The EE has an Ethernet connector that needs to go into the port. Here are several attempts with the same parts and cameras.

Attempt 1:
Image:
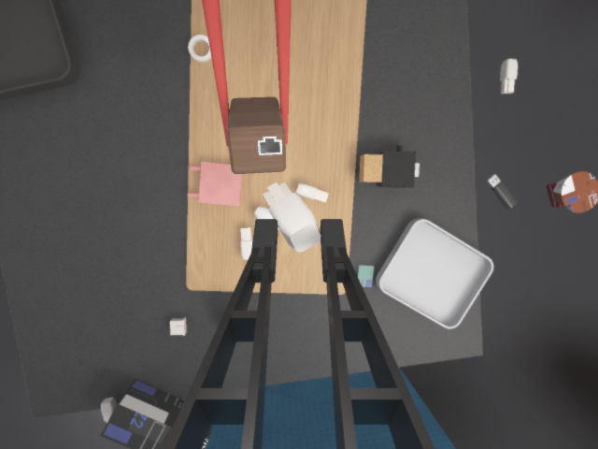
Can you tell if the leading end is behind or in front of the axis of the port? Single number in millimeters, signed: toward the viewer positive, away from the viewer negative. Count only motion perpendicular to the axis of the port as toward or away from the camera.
0.0

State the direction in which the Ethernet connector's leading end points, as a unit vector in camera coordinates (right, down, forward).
[-0.37, -0.54, 0.76]

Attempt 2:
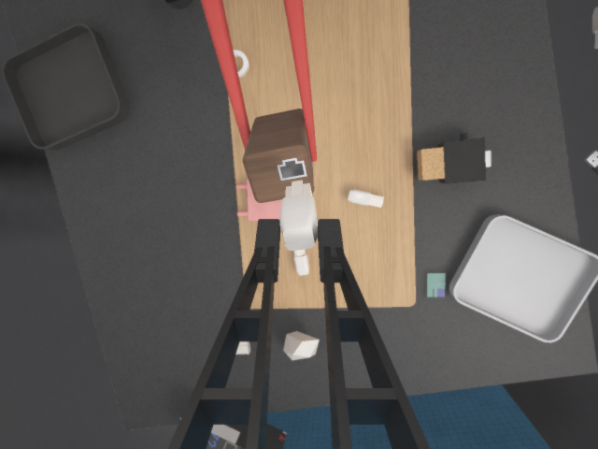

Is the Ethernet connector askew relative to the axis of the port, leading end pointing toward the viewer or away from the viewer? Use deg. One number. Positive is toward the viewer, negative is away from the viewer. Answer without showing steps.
0

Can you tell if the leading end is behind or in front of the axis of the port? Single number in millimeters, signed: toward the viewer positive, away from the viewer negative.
0.6

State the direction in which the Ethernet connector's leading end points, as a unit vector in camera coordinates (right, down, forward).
[0.00, -0.59, 0.81]

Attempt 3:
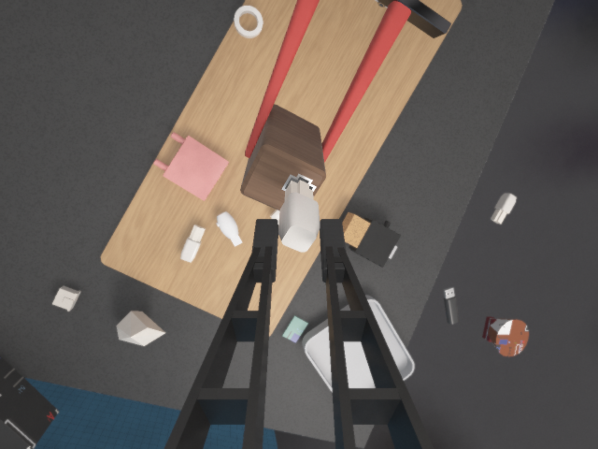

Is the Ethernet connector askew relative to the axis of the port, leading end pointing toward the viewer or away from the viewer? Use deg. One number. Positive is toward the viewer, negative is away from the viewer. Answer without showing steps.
0

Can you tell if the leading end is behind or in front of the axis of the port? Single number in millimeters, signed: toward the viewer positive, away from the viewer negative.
0.0

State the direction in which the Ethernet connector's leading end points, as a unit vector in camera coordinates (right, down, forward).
[0.00, -0.59, 0.81]

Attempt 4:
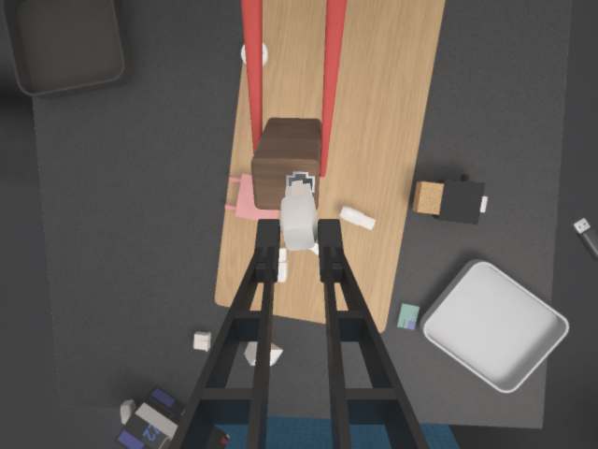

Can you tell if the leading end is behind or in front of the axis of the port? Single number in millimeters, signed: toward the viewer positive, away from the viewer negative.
1.5

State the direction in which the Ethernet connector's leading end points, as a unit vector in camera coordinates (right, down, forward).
[0.00, -0.59, 0.81]
